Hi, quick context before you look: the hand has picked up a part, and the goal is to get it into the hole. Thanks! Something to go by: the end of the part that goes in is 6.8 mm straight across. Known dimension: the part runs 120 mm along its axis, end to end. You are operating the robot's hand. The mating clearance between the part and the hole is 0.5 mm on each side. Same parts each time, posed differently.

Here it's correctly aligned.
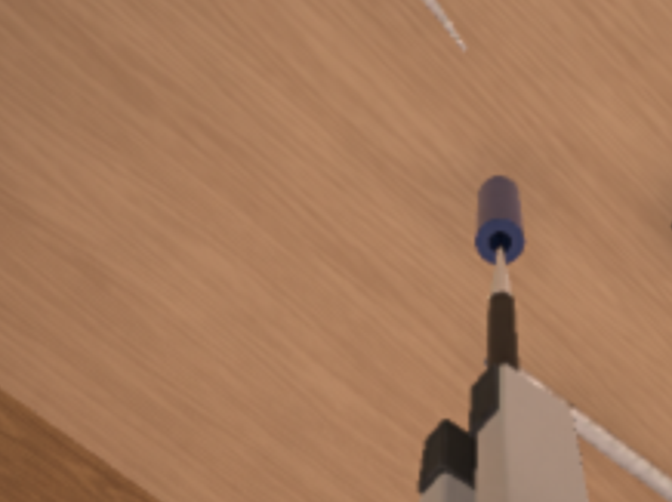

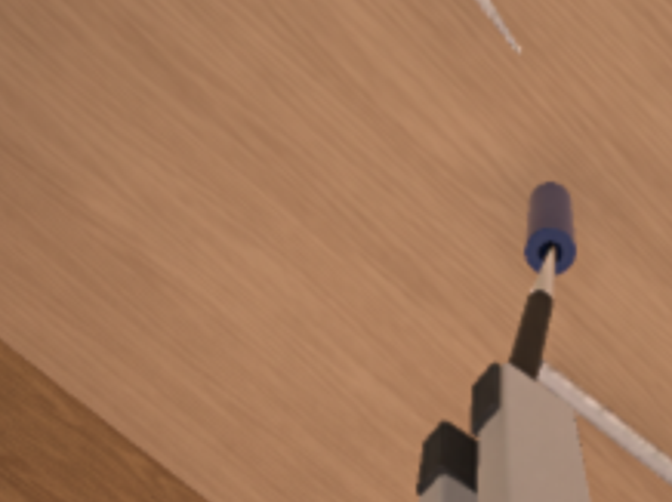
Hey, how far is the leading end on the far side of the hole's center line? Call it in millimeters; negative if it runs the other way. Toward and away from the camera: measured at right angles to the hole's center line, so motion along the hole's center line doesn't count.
-1.1
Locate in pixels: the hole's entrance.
[550, 252]
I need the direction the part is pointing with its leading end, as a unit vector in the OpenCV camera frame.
[0.15, -0.35, 0.93]

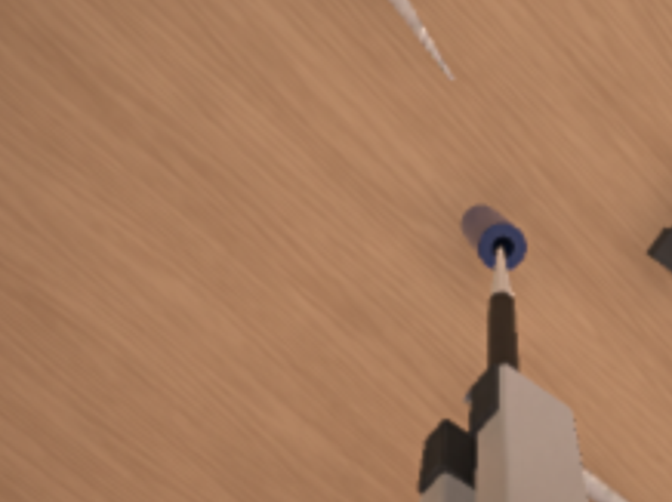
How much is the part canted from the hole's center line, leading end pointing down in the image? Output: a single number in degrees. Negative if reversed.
-10
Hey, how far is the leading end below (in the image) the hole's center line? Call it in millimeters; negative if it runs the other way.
-0.8
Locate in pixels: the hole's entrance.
[502, 247]
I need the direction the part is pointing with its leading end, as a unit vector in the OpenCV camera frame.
[0.00, -0.35, 0.94]

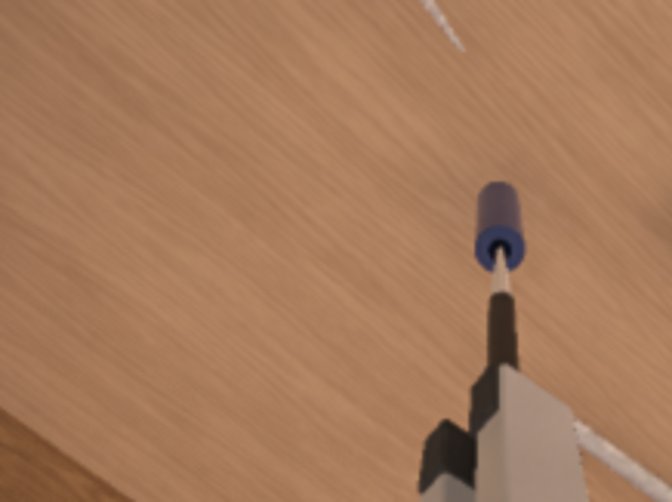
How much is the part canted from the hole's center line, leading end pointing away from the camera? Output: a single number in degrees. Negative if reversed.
0
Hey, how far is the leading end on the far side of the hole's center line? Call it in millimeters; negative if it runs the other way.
0.0
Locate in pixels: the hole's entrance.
[499, 250]
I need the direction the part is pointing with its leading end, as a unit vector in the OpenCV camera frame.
[0.00, -0.35, 0.94]

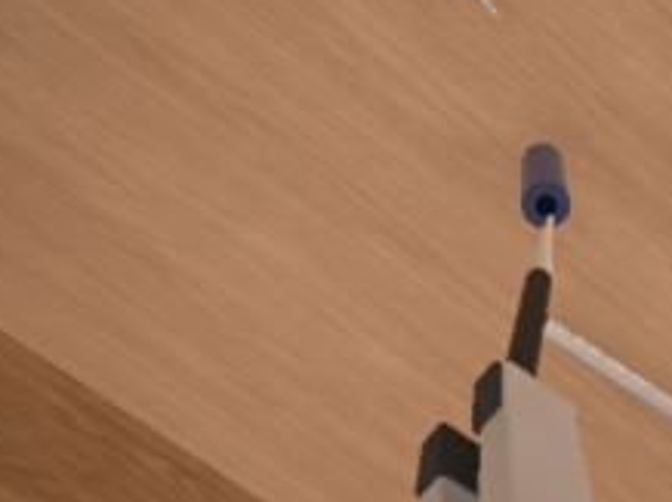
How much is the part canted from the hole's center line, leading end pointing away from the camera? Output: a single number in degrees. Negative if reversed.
-4
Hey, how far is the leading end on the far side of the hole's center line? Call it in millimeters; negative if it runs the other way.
-0.9
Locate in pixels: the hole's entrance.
[546, 205]
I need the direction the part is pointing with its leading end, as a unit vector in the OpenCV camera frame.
[0.14, -0.44, 0.89]

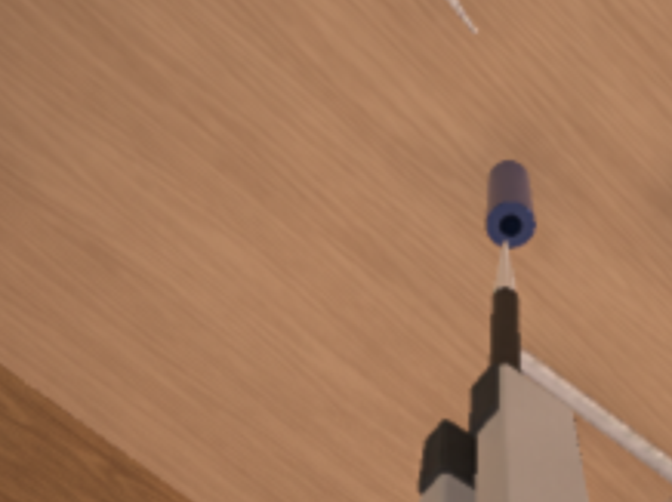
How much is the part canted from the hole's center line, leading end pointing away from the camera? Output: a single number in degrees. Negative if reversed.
-1
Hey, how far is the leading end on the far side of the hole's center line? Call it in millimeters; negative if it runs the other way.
3.0
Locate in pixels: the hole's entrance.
[510, 225]
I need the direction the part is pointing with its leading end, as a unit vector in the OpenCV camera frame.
[0.01, -0.37, 0.93]

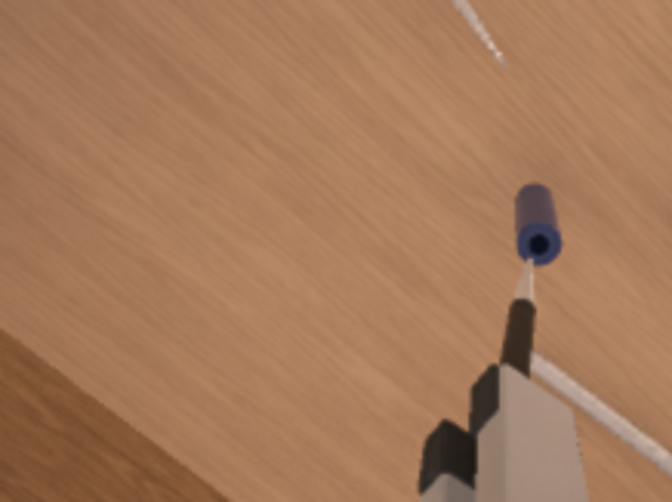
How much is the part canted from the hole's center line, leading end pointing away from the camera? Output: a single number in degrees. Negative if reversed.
2
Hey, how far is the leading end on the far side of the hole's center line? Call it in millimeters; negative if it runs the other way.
-4.8
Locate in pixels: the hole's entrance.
[539, 244]
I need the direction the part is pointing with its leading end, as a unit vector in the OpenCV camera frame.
[0.08, -0.32, 0.95]

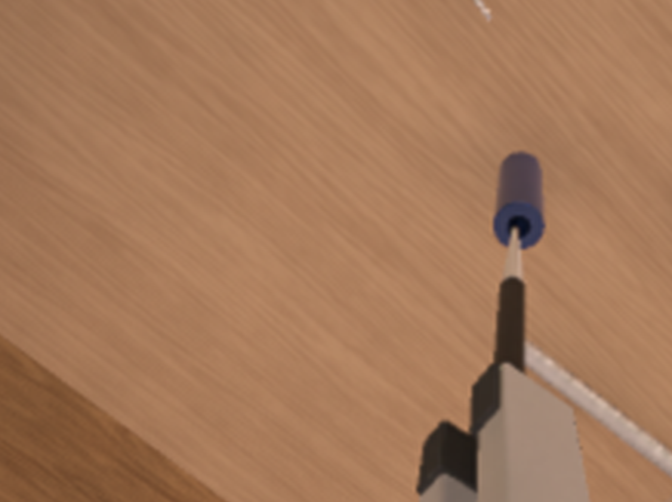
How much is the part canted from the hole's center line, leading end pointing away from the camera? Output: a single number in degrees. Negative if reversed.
0
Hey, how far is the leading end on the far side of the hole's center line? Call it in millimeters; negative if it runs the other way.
0.9
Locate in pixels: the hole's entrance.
[518, 226]
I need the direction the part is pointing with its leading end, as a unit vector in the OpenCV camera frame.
[0.04, -0.41, 0.91]
